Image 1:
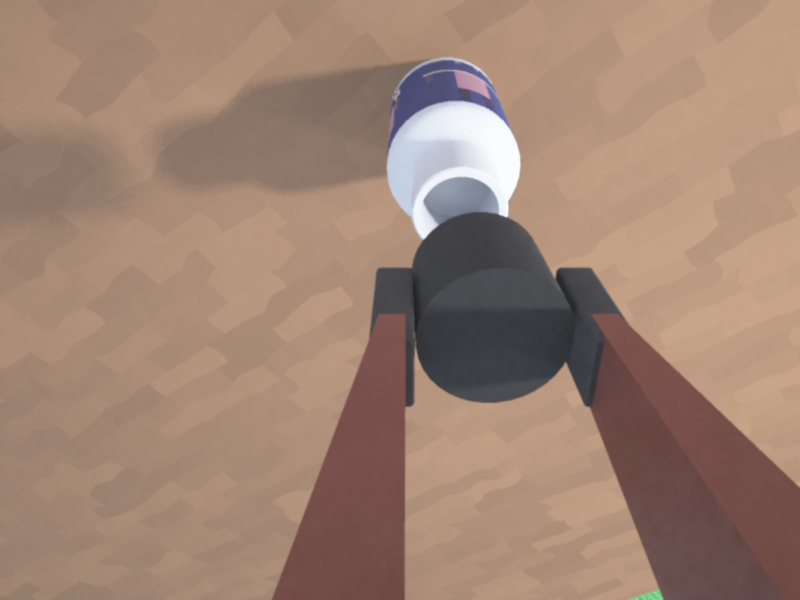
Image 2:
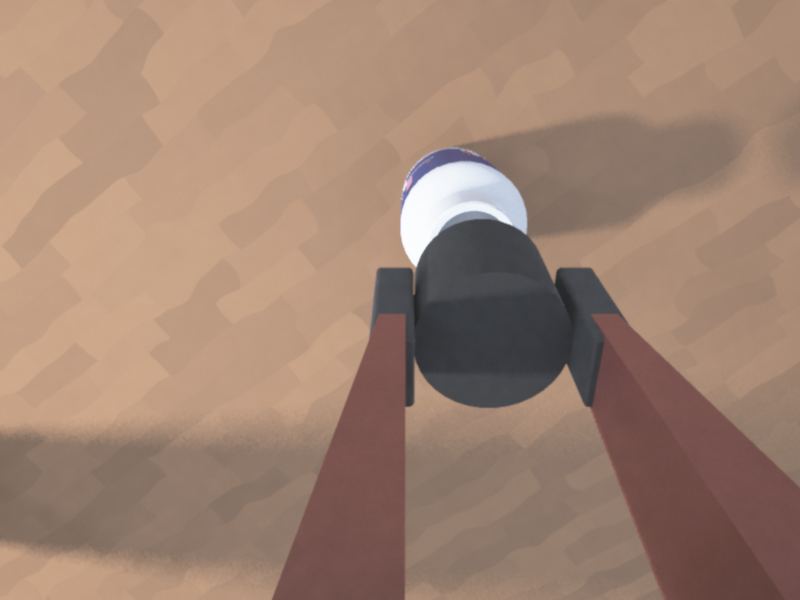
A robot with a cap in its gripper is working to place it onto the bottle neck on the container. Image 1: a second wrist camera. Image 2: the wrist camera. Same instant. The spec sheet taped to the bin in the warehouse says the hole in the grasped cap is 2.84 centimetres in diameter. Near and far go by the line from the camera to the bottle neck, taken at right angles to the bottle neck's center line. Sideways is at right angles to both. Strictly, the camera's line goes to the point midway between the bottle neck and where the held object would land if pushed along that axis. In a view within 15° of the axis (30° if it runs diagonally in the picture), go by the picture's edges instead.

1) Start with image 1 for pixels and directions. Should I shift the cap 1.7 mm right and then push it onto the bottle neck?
Not yet. That move goes the wrong way. Tilt the cap's rear end 3° left and 7° farther from the camera, pivoting on its leading end. Move the cap 1.7 mm left. Then slide it straight on.
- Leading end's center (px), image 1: x=476, y=272
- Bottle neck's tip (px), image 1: x=459, y=213
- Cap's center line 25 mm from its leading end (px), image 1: x=491, y=327
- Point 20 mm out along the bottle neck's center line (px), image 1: x=465, y=250
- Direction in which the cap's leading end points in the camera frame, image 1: [-0.02, -0.48, 0.88]
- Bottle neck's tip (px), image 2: x=472, y=248
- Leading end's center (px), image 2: x=479, y=279
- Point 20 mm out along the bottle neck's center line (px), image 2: x=481, y=268
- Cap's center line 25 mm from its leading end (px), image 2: x=489, y=332
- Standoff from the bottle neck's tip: 29.9 mm
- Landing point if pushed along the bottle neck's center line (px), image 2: x=467, y=248
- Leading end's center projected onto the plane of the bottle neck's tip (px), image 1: x=465, y=213

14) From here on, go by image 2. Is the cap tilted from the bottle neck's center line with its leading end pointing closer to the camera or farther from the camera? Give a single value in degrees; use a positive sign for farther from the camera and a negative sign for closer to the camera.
-7

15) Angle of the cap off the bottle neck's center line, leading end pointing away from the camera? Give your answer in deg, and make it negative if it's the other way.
-7

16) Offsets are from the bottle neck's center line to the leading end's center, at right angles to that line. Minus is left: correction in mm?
1.5 mm

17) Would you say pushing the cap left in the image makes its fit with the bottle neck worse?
Yes
